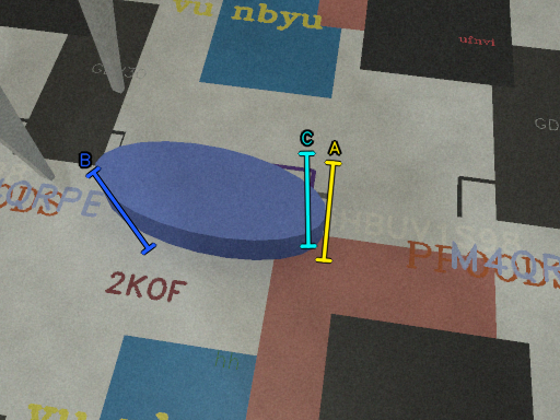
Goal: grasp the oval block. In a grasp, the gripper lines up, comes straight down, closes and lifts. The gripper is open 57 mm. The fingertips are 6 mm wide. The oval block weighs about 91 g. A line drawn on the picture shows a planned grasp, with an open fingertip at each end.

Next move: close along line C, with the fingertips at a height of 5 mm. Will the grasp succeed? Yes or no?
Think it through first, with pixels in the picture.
Open fingertips: (308, 246) and (306, 153)
Way in: a finger hits the oval block at (305, 230).
Answer: No
